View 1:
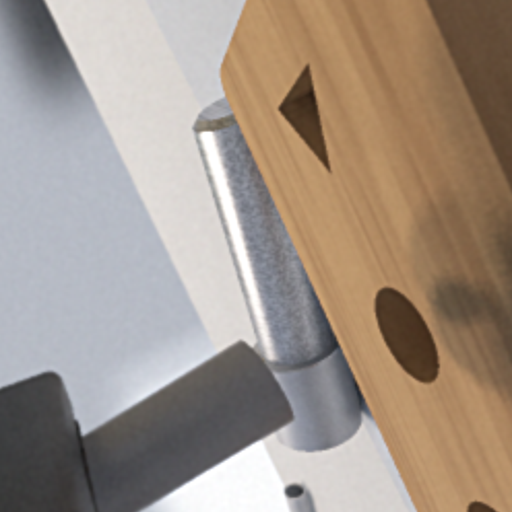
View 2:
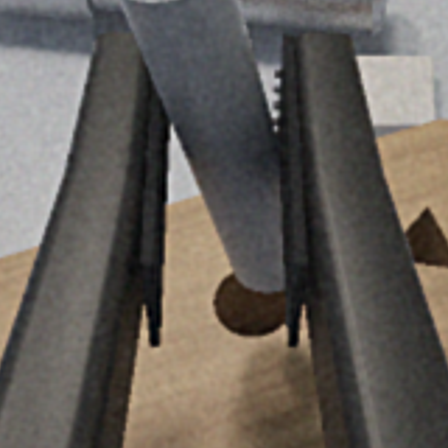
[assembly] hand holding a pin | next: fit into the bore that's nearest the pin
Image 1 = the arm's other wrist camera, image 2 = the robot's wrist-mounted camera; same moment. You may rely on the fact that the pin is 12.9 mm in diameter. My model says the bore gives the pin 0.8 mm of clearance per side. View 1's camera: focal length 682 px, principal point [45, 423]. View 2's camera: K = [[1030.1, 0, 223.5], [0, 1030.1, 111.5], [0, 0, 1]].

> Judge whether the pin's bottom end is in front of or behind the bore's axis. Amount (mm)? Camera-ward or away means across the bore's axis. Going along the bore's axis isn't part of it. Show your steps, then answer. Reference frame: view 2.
View 2: leading end at [270, 255], bore at [253, 300]
View 1: leading end at [265, 380], bore at [405, 335]
Let g be the gap along the axis, d the offset away from view 2's camera, and s the offset to the right in view 2
s ≈ 3.7 mm
In view 2 it looks 6.6 mm out along the axis: 0.49 g + 0.87 d - 0.02 s = 6.6
In view 1 it looks 16.9 mm out along the axis: 0.93 g + 0.35 d - 0.13 s = 16.9
Solving: g = 20.1 mm, d = -3.6 mm
Final answer: in front, 3.6 mm
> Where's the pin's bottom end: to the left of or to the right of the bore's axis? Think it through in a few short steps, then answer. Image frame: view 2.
Leading end at [270, 255], bore at [253, 300]
Gap along the axis ≈ 20.2 mm
Pushed straight in, it lands at [277, 317]
Its miss has a component of 21.2 px to the right
Scale that way ≈ 5.7 px/mm
Offset = 21.2 / 5.7 = 3.7 mm
Final answer: right
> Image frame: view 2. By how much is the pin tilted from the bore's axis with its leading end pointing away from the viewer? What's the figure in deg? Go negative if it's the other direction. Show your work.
Leading end at [270, 255]
50 mm back along its center line: [199, 53]
If it were straight, that would be at [244, 38]
The difference has a component of 6.6 px toward the viewer
At about 5.93 px/mm, that's 6.6 / 5.93 = 1.1 mm
Its rear end leans asin(1.1 / 50) = 1° that way, so its leading end points away from the viewer
Final answer: +1
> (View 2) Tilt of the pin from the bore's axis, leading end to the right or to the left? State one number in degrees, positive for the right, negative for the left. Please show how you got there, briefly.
Leading end at [270, 255]
50 mm back along its center line: [199, 53]
If it were straight, that would be at [244, 38]
The difference has a component of 46.8 px to the left
At about 8.2 px/mm, that's 46.8 / 8.2 = 5.7 mm
Its rear end leans asin(5.7 / 50) = 7° that way, so its leading end points to the right
Final answer: +7
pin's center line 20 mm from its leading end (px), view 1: [134, 459]
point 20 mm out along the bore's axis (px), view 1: [267, 398]
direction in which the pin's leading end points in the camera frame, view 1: [0.84, -0.53, -0.11]
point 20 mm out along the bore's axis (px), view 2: [244, 239]
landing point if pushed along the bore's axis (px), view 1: [411, 313]
